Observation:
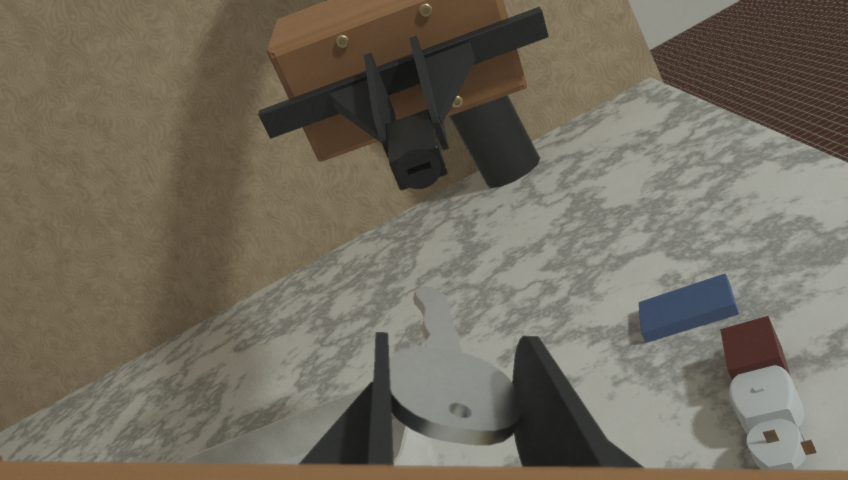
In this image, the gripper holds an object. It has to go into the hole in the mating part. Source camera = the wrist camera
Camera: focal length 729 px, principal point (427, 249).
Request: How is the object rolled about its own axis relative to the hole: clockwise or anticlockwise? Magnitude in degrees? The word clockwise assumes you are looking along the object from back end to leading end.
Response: Clockwise, 34 deg
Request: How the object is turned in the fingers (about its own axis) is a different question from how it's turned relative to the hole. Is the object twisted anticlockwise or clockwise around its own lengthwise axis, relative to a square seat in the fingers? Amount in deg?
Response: Clockwise, 10 deg
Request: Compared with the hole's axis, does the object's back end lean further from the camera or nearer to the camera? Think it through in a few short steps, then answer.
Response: If it were straight, the object would be seen about 35° from end-on
It's seen about 28° from end-on
Its back end leans 35 - 28 = 7° nearer to the camera, so its leading end points further from the camera
Final answer: Nearer
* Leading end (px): (427, 290)
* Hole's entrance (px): (418, 169)
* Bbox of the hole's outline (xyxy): [405, 161, 432, 176]
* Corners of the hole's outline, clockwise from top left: (405, 170), (429, 161), (432, 168), (408, 176)
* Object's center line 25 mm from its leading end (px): (441, 349)
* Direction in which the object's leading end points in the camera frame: [-0.11, -0.41, 0.91]
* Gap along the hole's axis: 62.3 mm
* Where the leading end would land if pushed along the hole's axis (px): (409, 169)
